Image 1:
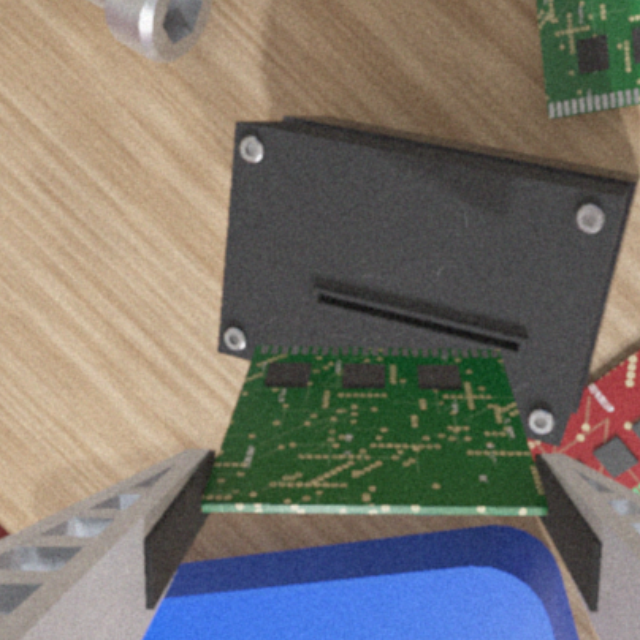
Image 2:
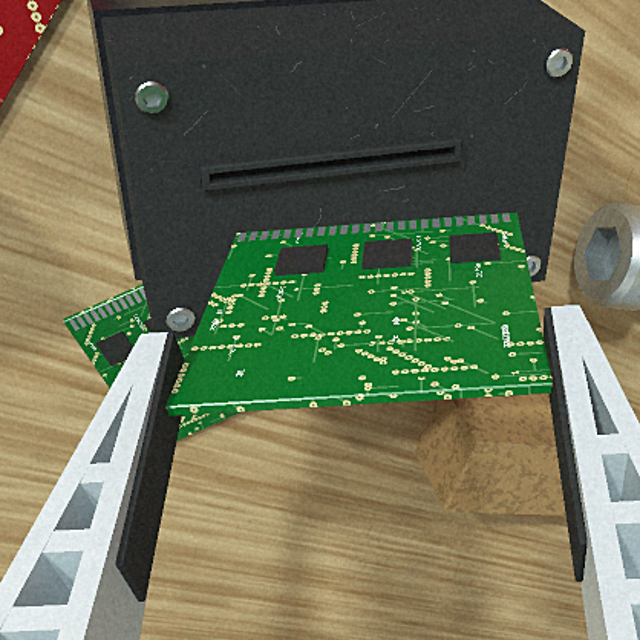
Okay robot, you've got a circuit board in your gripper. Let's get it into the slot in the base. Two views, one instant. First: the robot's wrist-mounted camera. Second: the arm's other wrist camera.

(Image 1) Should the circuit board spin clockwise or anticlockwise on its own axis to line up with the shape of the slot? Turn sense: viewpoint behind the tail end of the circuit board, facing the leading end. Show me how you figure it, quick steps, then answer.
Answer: Across its leading end, its midline runs from (259, 348) to (496, 352)
Matched to the slot, that would run from (259, 336) to (494, 364)
So it's rolled about 7° anticlockwise
Answer: Clockwise

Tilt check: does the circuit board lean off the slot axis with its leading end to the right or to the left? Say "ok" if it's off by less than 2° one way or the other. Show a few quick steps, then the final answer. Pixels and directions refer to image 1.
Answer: Leading end at (378, 350)
50 mm back along its center line: (376, 493)
If it were straight, that would be at (262, 441)
The difference has a component of 103.8 px to the right
At about 6.34 px/mm, that's 103.8 / 6.34 = 16.4 mm
Its tail end leans asin(16.4 / 50) = 19° that way, so its leading end points to the left
Answer: Left

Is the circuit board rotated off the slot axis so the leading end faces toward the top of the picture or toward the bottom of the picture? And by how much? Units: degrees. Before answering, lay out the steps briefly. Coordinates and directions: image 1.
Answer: Leading end at (378, 350)
50 mm back along its center line: (376, 493)
If it were straight, that would be at (262, 441)
The difference has a component of 46.4 px toward the bottom of the picture
At about 6.24 px/mm, that's 46.4 / 6.24 = 7.4 mm
Its tail end leans asin(7.4 / 50) = 9° that way, so its leading end points toward the top of the picture
Answer: Up, 9°
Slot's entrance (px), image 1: (414, 321)
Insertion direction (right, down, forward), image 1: [0.31, -0.29, 0.91]
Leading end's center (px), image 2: (376, 226)
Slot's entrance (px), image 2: (337, 165)
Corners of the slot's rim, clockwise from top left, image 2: (210, 174), (455, 147), (454, 156), (211, 184)
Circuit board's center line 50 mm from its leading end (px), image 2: (359, 382)
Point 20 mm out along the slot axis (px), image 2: (367, 213)
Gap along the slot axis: 25.2 mm
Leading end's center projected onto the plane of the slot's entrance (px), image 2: (336, 165)
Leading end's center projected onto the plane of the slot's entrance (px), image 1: (415, 321)

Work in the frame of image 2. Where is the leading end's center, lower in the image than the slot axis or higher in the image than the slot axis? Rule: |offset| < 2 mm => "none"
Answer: none
